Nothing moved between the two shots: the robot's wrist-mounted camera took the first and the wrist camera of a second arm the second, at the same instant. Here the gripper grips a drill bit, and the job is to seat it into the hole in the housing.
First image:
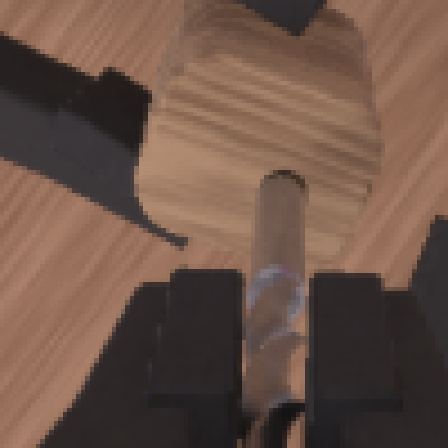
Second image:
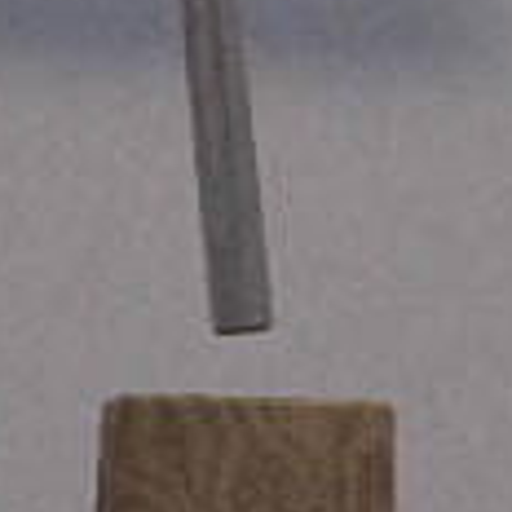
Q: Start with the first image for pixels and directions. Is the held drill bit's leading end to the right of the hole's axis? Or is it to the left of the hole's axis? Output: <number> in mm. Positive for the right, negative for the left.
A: -0.4
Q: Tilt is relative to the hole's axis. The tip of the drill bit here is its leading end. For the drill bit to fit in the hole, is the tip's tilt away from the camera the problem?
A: Yes
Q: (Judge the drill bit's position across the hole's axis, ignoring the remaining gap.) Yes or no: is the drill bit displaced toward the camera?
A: Yes
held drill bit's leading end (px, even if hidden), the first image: x=280, y=198
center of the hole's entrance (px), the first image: x=283, y=194
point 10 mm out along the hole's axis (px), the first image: x=283, y=230
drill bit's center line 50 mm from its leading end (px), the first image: x=274, y=353
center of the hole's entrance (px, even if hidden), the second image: x=261, y=403
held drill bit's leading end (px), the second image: x=243, y=333
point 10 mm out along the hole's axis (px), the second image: x=264, y=296
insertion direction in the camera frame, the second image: [-0.02, 0.96, -0.29]
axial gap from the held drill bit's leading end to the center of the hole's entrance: 6.4 mm
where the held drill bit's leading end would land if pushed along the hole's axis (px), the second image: x=241, y=402
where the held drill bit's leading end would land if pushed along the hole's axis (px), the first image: x=279, y=176
